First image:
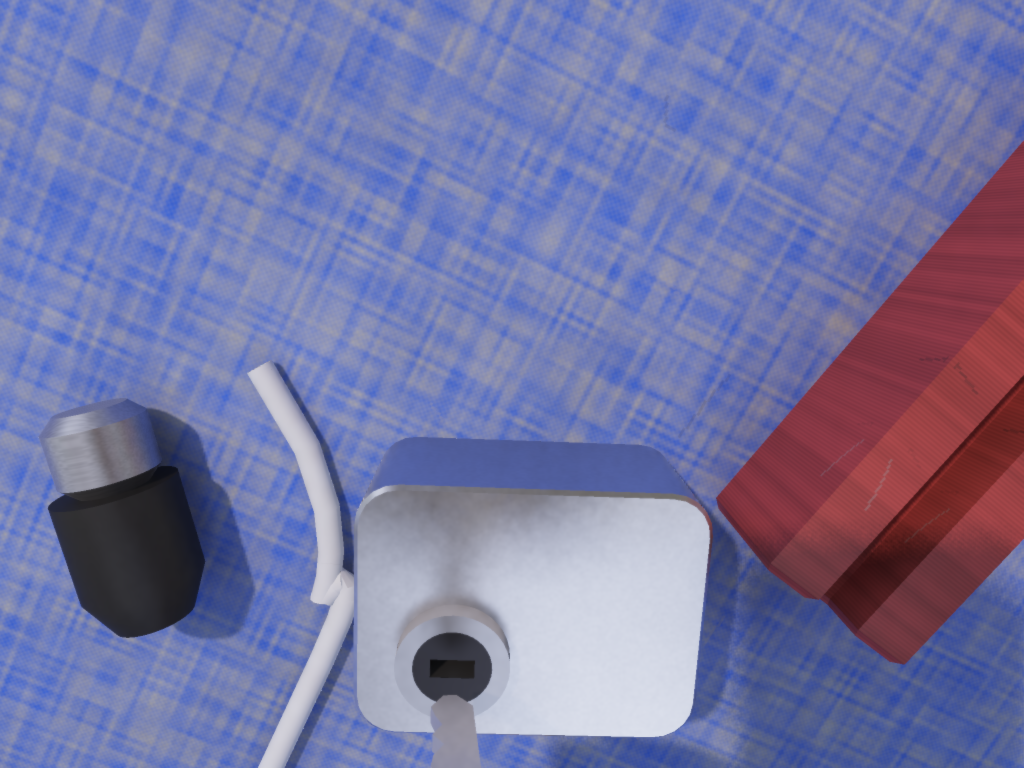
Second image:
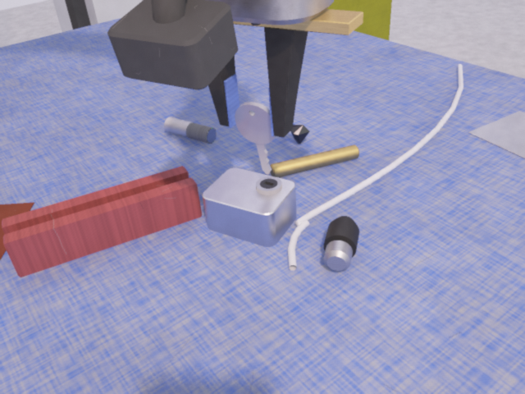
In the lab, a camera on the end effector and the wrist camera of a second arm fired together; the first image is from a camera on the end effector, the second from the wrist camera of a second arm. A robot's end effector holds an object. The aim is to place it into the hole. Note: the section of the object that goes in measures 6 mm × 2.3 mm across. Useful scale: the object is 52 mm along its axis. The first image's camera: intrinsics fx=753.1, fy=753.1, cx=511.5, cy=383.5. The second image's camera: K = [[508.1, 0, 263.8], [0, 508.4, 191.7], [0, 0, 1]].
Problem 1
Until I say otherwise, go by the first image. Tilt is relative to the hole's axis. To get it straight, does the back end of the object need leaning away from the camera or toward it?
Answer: Away from the camera
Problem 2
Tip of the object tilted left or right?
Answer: Left
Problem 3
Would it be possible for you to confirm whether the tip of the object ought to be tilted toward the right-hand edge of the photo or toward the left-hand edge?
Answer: It ought to be tilted toward the right-hand edge.
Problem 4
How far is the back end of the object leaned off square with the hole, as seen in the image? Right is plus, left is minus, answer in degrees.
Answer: 5°
